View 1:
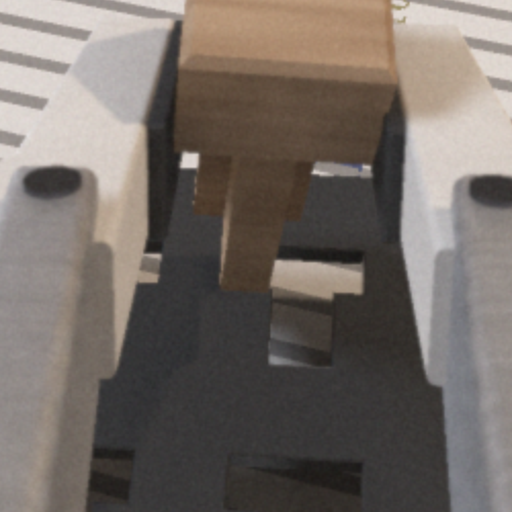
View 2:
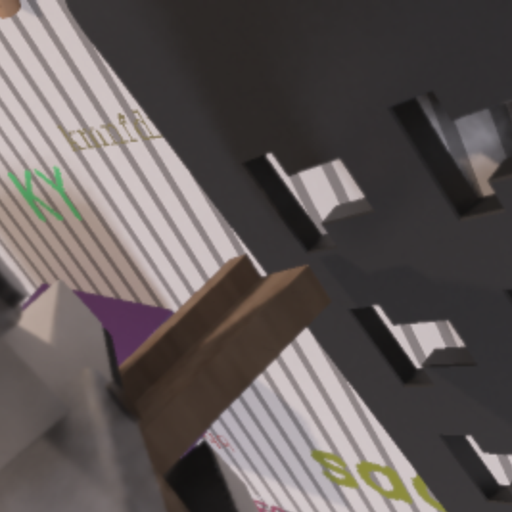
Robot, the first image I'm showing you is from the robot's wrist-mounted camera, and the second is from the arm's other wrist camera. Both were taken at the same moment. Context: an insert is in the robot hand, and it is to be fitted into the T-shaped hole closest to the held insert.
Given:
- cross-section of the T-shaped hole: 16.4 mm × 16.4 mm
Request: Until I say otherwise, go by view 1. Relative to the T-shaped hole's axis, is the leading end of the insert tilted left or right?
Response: left
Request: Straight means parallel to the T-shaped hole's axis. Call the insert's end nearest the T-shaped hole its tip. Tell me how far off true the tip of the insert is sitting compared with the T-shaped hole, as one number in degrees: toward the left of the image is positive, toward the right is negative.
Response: 5°
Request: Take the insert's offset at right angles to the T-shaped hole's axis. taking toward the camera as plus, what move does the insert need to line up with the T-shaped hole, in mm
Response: +5 mm
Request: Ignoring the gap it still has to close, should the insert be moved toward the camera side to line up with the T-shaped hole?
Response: Yes
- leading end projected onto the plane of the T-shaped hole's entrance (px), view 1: [246, 271]
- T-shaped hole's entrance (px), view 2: [313, 198]
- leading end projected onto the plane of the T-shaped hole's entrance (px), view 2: [323, 246]
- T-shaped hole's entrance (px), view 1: [302, 304]
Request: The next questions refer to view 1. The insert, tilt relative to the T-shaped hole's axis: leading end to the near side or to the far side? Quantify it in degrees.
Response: far side, 1°
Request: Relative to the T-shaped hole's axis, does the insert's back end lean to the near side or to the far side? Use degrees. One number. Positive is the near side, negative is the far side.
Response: +1
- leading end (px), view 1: [246, 239]
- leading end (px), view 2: [286, 290]
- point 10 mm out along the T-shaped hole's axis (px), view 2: [270, 249]
